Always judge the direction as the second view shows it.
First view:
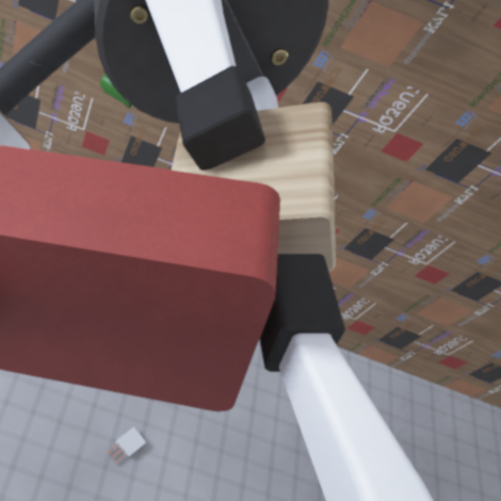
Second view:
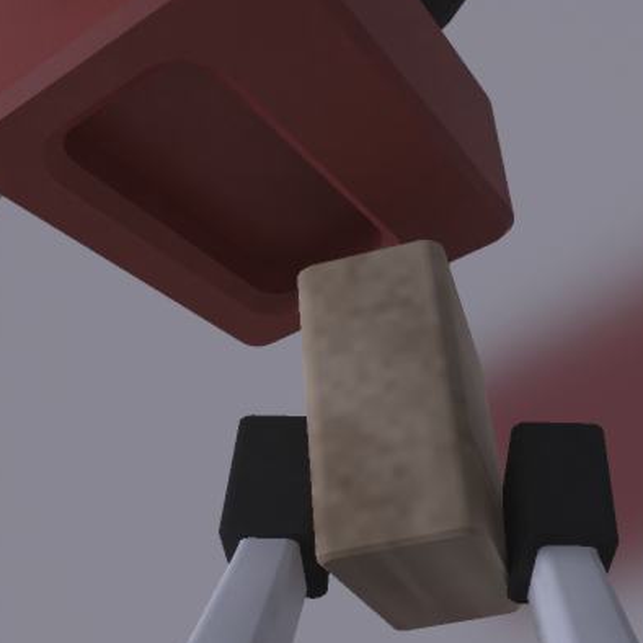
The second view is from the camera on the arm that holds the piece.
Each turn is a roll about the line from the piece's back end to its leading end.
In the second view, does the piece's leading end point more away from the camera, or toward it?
away
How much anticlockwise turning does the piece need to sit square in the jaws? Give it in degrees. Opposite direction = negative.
-13
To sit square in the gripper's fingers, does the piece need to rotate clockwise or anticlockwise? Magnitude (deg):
13° clockwise
